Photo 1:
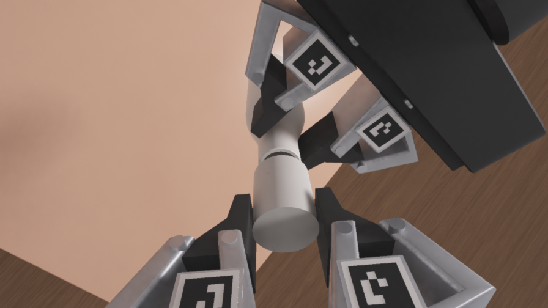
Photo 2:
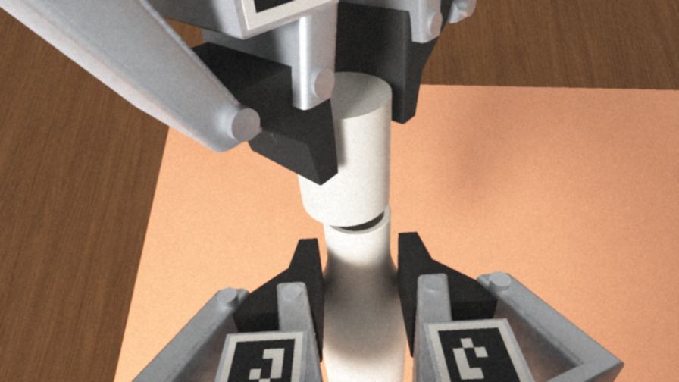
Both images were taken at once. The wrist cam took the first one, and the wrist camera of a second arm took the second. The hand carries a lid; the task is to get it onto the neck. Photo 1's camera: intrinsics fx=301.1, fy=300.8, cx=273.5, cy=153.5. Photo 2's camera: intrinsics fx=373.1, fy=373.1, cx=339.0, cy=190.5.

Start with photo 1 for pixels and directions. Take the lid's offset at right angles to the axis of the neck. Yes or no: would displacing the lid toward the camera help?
Yes

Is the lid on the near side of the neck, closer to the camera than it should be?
No
